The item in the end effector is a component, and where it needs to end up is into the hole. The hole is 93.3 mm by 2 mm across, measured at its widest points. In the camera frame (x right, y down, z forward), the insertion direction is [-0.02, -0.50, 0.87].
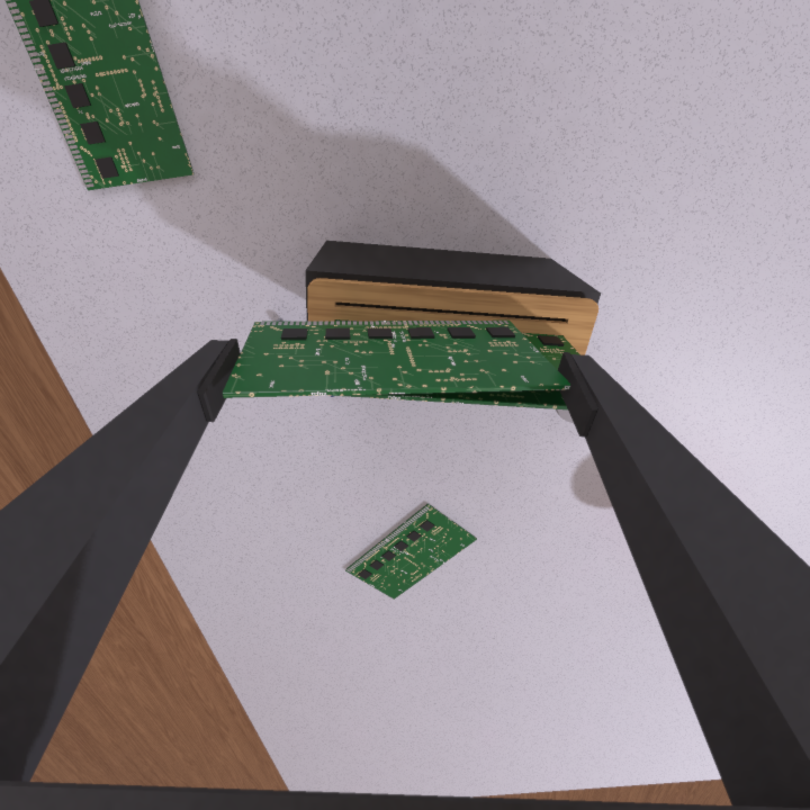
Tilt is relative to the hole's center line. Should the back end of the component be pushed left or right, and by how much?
Left, 5.7°
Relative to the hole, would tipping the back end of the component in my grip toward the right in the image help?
No
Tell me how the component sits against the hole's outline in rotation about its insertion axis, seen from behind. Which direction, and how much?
Counterclockwise, 2.4 degrees
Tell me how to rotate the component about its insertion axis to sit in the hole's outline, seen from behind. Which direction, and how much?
Clockwise, 2.4 degrees
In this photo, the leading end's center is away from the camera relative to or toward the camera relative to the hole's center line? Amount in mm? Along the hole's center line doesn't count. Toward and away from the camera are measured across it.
Toward, 6.2 mm
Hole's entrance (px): [453, 312]
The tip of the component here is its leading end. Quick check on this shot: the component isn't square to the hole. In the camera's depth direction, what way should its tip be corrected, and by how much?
Away from the camera, 1.7°
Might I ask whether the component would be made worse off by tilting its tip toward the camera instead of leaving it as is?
Yes
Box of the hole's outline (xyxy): [339, 302, 564, 323]
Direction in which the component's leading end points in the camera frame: [-0.12, -0.51, 0.85]
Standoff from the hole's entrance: 14.8 mm
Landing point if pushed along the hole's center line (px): [386, 310]
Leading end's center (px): [386, 322]
